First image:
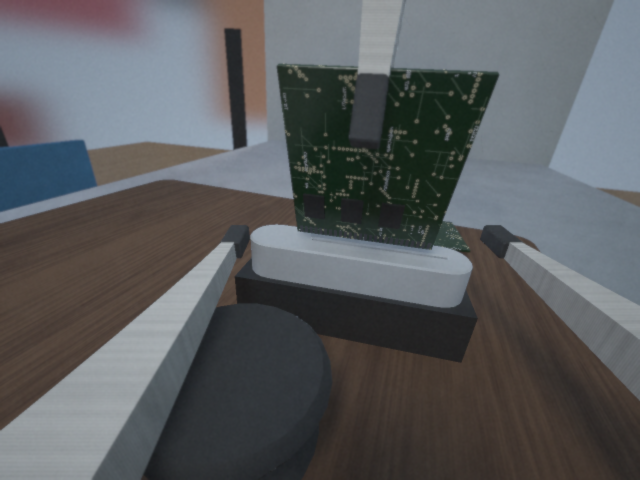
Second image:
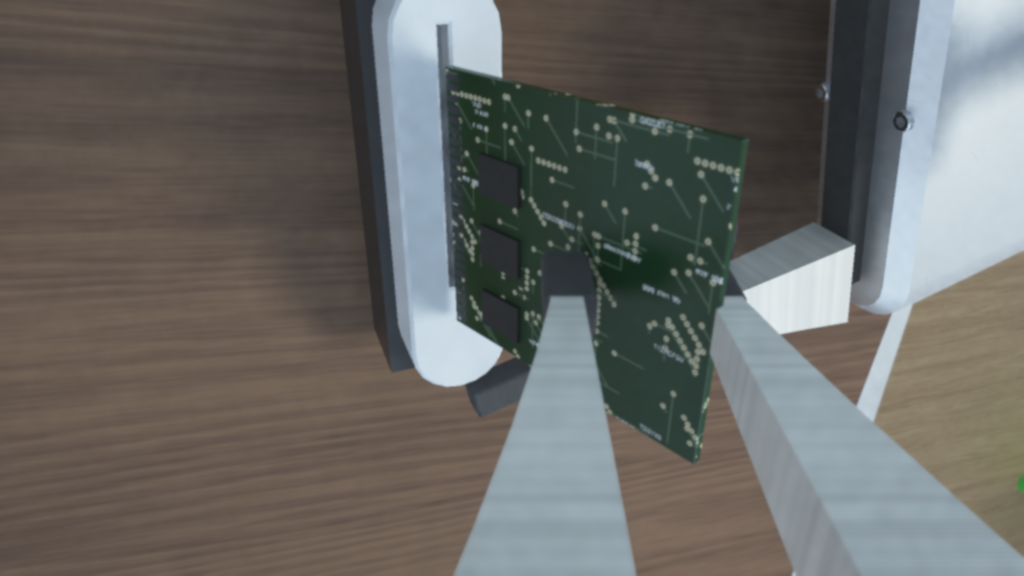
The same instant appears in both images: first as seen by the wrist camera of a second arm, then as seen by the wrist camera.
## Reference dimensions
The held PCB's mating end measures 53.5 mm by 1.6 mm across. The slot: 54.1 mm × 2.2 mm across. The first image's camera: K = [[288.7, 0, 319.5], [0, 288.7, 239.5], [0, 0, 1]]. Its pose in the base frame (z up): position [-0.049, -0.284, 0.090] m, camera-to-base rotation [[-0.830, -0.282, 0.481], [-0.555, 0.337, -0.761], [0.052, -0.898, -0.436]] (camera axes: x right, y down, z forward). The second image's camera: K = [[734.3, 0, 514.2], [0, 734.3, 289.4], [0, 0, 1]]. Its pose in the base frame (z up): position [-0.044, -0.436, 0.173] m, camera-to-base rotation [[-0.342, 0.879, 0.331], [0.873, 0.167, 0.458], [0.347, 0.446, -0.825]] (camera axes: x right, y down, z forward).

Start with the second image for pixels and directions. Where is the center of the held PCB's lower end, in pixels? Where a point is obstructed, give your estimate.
(454, 203)

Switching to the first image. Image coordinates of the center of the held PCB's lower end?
(362, 239)

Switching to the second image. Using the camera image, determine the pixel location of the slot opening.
(449, 168)

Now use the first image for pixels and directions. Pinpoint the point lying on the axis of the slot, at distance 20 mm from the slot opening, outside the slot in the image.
(384, 200)

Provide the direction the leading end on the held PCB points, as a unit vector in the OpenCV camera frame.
[0.03, 0.68, 0.74]

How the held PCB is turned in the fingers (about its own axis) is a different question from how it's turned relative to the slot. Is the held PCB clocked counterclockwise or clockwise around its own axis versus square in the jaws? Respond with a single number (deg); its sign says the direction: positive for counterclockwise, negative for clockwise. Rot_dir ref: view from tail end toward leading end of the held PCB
0

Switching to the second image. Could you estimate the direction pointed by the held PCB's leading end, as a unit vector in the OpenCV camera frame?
[-0.67, -0.35, 0.65]

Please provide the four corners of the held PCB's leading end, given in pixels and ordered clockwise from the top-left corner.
(444, 70), (451, 69), (461, 314), (455, 317)

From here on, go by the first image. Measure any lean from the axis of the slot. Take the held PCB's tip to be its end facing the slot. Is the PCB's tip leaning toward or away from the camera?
It's leaning away from the camera.

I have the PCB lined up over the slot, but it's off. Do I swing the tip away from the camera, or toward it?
Toward the camera.

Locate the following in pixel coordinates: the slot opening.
(377, 247)

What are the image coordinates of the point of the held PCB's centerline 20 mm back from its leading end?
(366, 200)

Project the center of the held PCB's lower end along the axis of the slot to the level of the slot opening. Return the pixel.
(361, 245)

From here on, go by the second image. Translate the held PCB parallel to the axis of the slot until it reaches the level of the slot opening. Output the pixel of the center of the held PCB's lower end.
(450, 198)

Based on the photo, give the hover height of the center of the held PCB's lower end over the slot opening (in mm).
2.7 mm

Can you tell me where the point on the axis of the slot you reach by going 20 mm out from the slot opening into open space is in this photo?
(480, 203)

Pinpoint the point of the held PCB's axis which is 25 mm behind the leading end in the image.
(541, 242)

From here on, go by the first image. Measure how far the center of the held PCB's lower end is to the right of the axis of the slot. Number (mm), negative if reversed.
-6.4

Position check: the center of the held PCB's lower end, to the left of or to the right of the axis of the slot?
left
